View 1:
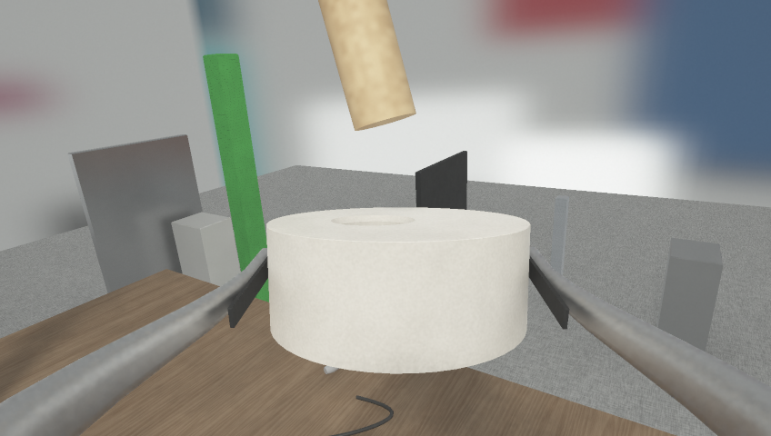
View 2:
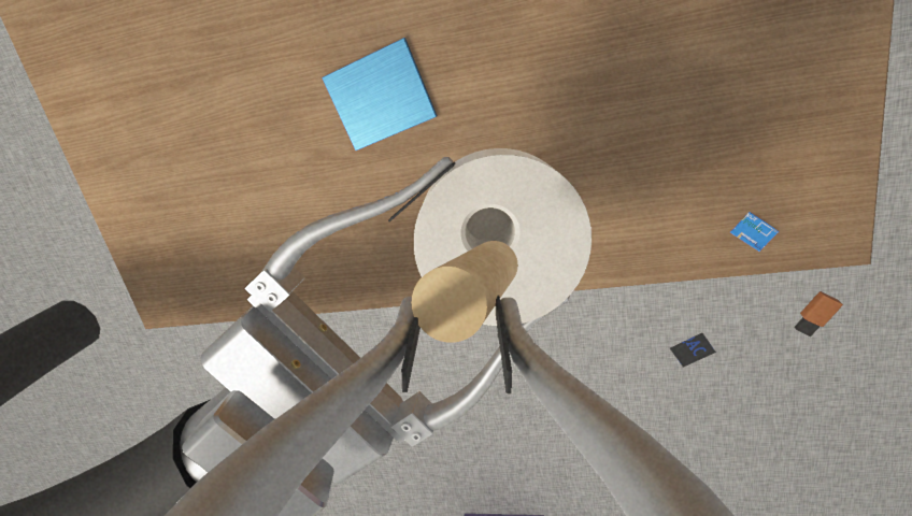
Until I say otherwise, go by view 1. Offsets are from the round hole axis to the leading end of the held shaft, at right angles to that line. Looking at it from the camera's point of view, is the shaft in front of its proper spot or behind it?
front

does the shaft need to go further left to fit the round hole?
yes

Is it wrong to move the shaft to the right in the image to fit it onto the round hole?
Yes

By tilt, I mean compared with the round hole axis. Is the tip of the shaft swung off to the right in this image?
Yes.

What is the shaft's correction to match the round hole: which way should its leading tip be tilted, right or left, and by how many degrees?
Left, 15.1 degrees

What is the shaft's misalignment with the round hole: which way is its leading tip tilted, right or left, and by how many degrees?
Right, 15.1 degrees
